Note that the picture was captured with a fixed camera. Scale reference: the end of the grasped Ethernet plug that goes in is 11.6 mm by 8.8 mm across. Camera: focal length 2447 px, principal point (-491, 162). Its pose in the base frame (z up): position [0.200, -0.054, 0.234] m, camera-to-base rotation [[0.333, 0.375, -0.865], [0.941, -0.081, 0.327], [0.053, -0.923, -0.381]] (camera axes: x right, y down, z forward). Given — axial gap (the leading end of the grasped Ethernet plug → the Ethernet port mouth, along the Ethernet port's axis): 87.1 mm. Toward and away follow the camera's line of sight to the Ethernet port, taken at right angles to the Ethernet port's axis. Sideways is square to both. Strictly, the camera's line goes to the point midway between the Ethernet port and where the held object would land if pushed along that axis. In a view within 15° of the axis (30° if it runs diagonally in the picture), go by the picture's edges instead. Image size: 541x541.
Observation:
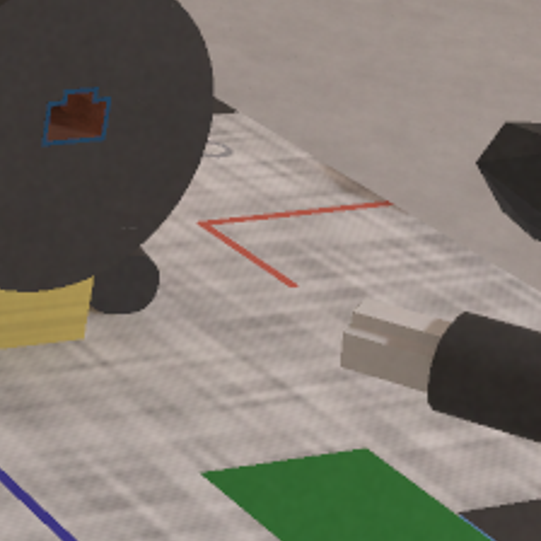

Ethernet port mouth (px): (76, 121)
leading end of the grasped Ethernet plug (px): (355, 333)
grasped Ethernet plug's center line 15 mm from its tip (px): (447, 359)
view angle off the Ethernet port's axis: 39°
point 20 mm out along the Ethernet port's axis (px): (133, 160)
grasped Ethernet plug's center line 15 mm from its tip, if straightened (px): (415, 374)
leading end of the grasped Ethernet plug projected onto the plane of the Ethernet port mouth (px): (71, 137)
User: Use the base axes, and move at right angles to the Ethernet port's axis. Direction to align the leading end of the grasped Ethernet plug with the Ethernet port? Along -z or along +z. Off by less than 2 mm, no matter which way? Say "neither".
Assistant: +z
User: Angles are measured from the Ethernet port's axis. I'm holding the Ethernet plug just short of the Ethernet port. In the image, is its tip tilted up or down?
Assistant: Down
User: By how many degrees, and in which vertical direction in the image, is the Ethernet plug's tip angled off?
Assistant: 18° down
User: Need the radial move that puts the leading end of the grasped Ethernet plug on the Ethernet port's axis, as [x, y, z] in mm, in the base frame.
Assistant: [0.0, 0.6, 3.3]
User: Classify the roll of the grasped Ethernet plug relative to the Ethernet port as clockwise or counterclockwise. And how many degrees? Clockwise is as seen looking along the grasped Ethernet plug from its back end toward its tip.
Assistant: 10° counterclockwise
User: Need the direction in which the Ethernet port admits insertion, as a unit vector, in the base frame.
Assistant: [-1.00, 0.00, 0.00]
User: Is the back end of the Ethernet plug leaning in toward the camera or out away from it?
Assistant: away
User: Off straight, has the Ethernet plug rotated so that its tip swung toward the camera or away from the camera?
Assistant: Toward the camera
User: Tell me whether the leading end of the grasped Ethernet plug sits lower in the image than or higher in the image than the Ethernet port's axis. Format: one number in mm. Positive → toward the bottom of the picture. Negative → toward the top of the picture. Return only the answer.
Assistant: 3.1
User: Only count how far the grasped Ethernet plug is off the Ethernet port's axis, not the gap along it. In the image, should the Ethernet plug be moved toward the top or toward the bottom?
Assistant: Top
